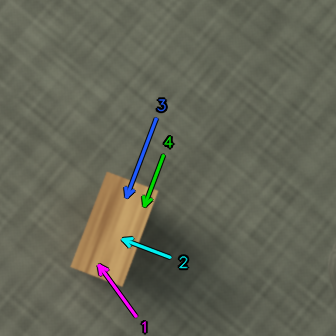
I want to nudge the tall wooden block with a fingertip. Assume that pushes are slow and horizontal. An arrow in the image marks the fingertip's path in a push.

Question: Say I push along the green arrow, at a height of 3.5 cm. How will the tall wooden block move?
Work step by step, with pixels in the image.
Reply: The push goes from [163, 155] to [144, 205].
In the image, it goes mostly down.
The center of mass is at [113, 232].
The push's line passes right of the center of mass.
Pushing down, right of the center of mass, turns it clockwise.
Answer: It slides, and turns clockwise by about 10° (seen from above).
